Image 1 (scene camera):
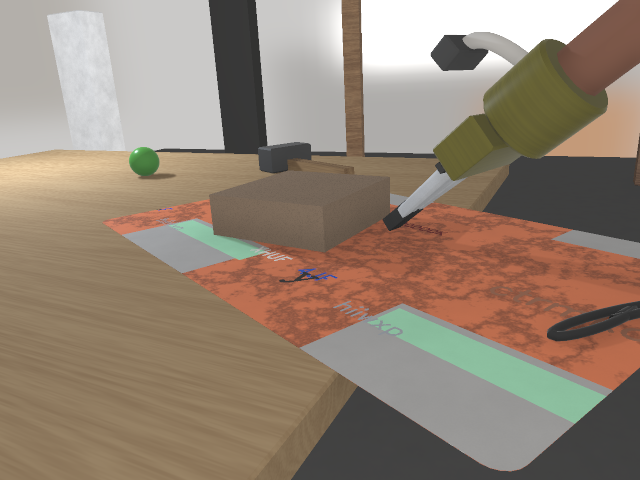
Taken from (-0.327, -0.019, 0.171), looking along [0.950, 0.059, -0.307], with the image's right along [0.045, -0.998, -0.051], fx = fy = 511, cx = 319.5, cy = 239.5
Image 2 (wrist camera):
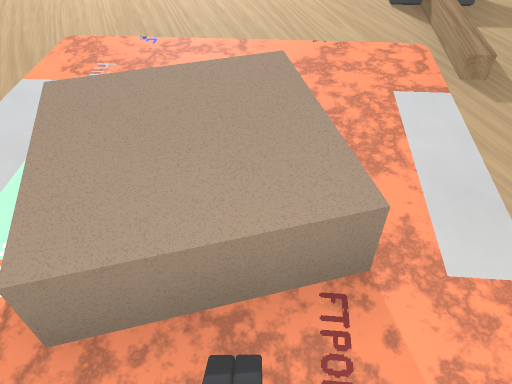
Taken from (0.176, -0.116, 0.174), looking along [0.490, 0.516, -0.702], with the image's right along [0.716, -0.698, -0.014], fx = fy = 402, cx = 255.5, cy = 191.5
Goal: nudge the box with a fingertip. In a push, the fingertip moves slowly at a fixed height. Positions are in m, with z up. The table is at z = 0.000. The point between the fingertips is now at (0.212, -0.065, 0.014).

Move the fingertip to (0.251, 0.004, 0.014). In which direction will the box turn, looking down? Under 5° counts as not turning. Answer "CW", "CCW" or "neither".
neither
